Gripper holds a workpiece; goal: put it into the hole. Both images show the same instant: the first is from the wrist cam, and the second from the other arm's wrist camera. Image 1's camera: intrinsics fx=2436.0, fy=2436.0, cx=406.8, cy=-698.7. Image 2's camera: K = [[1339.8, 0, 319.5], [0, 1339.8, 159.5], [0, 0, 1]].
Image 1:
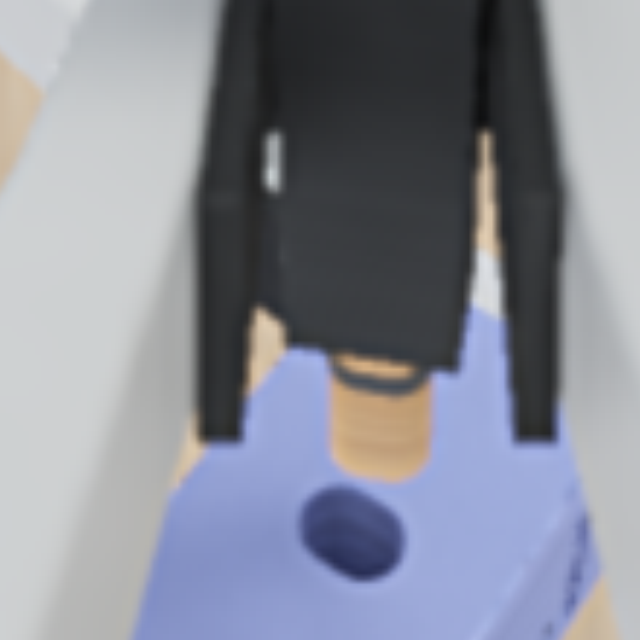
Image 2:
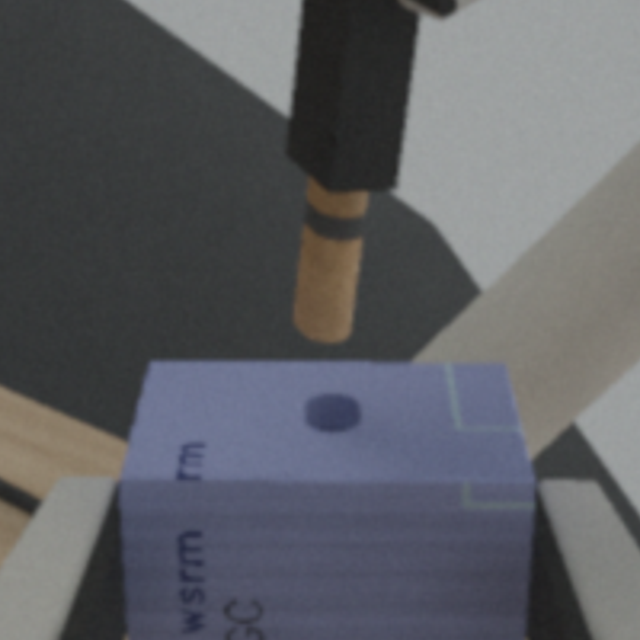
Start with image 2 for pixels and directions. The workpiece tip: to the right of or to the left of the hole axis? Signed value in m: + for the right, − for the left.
-0.001

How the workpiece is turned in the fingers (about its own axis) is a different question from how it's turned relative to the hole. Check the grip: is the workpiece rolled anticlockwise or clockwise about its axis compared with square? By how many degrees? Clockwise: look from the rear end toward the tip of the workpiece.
9.7 deg clockwise

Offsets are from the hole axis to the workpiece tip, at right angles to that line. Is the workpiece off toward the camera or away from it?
away

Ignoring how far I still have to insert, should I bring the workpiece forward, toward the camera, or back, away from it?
I should bring it forward.

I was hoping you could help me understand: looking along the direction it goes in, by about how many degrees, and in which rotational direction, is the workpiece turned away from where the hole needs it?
23.9° counterclockwise

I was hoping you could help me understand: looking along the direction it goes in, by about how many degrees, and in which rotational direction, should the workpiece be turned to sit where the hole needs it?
23.9° clockwise

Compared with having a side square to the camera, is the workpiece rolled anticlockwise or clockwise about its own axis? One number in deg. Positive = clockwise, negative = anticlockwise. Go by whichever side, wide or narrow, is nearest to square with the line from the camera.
-26.5

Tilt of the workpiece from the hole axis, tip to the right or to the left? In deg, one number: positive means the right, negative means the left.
-6.0

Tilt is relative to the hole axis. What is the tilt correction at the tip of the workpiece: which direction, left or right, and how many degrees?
Right, 6.0°
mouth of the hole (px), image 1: [352, 532]
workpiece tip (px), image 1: [380, 444]
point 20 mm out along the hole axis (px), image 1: [364, 335]
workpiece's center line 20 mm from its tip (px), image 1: [381, 266]
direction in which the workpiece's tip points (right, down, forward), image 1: [-0.01, 0.80, 0.61]
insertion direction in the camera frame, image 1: [-0.05, 0.85, 0.52]
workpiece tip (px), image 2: [321, 327]
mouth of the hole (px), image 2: [332, 412]
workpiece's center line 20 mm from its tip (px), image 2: [345, 127]
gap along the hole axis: 0.009 m
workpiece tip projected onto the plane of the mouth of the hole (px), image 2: [320, 407]
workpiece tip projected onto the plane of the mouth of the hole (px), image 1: [374, 527]

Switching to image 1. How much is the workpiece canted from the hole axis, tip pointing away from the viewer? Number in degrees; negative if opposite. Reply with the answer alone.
5.9
